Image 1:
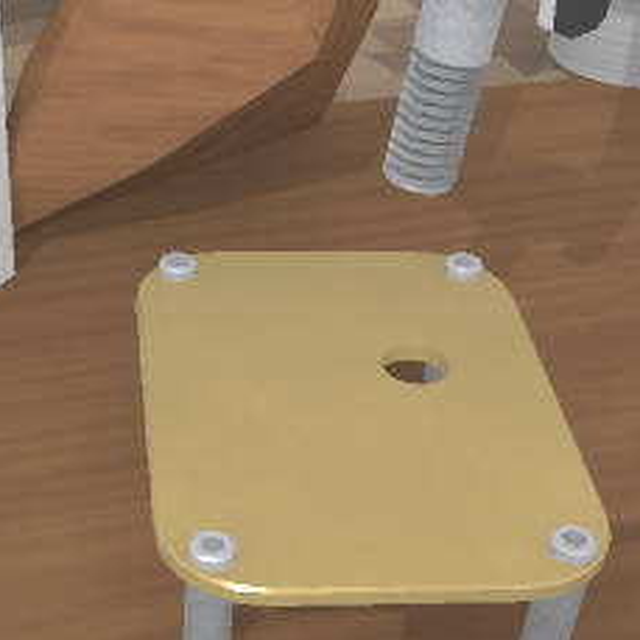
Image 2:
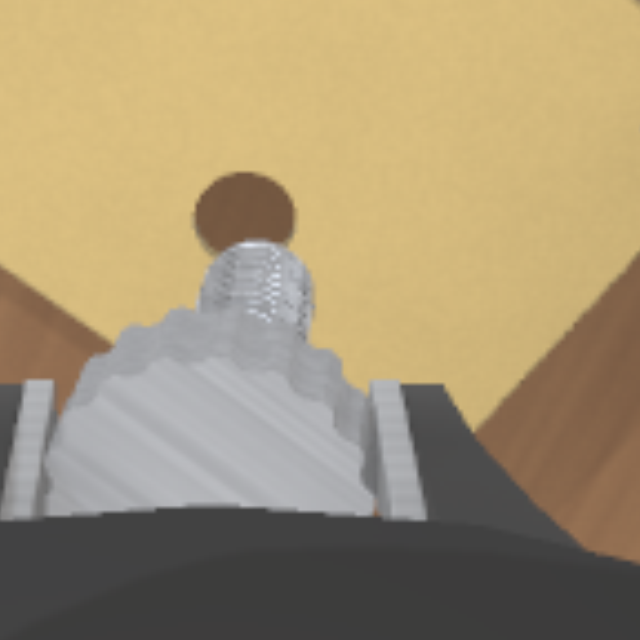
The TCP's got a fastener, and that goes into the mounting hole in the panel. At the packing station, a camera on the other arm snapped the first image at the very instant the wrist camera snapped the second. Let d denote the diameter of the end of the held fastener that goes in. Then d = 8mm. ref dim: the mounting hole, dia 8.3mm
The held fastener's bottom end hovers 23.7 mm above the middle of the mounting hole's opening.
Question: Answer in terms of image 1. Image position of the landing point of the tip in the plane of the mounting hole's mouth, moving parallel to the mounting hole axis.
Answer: (387, 370)

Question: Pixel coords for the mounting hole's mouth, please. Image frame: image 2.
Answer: (244, 220)

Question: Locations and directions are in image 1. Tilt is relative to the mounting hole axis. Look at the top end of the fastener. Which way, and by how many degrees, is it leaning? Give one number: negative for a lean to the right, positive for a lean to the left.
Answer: -6°

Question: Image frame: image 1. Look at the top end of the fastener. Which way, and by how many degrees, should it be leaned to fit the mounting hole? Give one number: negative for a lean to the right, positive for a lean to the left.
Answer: +6°

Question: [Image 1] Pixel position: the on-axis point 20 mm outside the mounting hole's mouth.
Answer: (443, 204)

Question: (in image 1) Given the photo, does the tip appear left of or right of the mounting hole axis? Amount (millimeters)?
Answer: 3.2 mm left

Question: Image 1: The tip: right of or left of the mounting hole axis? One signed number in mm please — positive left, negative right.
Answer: 3.2

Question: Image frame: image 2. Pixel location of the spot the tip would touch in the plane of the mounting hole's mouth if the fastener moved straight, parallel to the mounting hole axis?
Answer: (261, 178)

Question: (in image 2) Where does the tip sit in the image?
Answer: (259, 290)

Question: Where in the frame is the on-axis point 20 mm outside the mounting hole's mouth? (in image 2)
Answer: (241, 316)

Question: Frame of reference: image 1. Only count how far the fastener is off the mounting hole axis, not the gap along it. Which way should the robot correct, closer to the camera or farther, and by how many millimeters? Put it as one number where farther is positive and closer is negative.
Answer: +2.0 mm

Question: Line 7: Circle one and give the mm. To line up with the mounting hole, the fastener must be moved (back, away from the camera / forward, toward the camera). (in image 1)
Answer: Back, away from the camera, 2.0 mm

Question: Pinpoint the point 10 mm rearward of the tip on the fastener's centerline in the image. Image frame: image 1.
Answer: (442, 83)

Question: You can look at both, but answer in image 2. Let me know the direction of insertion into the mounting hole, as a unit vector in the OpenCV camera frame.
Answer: [0.03, -0.44, 0.90]

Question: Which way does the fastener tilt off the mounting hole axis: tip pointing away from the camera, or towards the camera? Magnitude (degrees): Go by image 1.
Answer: 1° away

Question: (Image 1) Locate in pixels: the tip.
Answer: (417, 176)

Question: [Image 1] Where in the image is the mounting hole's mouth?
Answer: (415, 364)

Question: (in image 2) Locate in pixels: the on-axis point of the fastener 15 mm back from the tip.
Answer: (235, 387)
